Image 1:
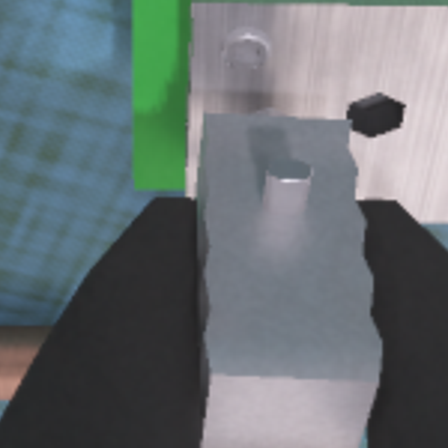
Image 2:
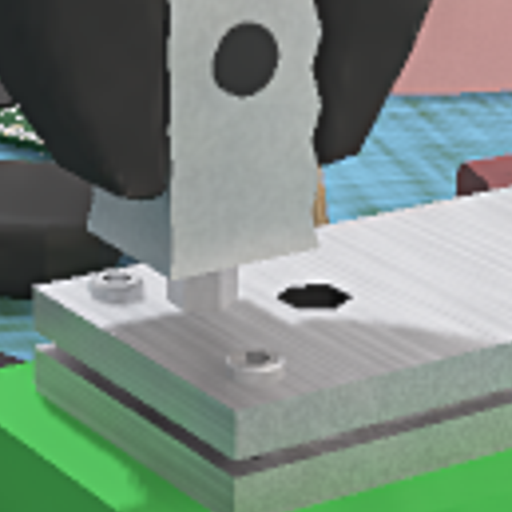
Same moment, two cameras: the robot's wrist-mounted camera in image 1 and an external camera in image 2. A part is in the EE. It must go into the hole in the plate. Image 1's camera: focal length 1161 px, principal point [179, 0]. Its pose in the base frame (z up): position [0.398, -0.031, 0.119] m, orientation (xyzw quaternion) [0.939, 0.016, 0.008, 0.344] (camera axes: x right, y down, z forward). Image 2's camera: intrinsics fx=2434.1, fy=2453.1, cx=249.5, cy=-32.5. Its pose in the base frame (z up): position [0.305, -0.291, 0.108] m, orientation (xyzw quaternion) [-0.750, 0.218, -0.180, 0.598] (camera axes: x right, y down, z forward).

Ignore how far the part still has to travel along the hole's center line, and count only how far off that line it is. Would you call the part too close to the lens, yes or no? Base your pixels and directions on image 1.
Yes

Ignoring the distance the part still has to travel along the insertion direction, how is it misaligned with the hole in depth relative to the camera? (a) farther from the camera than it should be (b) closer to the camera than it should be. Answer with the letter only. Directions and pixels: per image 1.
b

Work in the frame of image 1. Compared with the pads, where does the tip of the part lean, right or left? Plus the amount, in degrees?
Right, 0.9 degrees

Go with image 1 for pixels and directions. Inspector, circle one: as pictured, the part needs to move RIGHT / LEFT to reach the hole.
Right

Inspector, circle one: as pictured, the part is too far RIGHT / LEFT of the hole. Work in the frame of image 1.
Left

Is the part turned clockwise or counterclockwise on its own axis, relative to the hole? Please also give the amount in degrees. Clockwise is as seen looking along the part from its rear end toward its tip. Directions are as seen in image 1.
Clockwise, 2.0 degrees
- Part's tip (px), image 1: [267, 126]
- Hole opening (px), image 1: [375, 115]
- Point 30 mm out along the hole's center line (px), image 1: [420, 361]
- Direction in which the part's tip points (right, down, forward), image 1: [0.01, -0.65, 0.76]
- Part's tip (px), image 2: [202, 300]
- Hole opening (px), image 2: [314, 296]
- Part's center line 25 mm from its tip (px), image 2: [200, 20]
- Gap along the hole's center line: 1.9 mm
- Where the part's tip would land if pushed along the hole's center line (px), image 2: [202, 321]
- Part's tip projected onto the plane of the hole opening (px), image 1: [266, 113]
